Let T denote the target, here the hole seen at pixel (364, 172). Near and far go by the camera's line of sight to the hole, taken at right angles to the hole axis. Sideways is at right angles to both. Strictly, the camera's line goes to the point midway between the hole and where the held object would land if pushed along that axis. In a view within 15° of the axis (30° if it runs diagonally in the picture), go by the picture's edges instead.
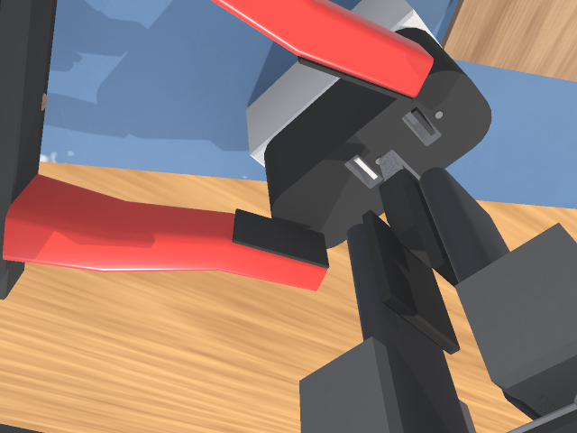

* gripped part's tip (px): (399, 168)
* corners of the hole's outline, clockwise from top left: (344, 164), (357, 153), (383, 179), (370, 189)
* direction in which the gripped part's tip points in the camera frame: [0.00, -0.60, 0.80]
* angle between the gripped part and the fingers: 0°
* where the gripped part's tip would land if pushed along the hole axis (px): (388, 146)
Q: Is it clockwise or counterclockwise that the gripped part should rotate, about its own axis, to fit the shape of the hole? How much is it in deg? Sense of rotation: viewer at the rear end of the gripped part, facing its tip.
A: 2° clockwise
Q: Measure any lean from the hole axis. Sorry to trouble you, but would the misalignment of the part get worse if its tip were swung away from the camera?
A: Yes
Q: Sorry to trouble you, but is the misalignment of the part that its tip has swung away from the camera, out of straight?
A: Yes
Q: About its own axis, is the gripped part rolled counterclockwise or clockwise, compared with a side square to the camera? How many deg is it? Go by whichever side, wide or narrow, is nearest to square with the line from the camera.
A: 21° counterclockwise
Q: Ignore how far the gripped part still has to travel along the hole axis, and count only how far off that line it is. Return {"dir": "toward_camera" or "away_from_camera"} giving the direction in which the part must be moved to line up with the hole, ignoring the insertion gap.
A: {"dir": "away_from_camera"}
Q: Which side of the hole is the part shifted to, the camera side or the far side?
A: The camera side, 4.6 mm.
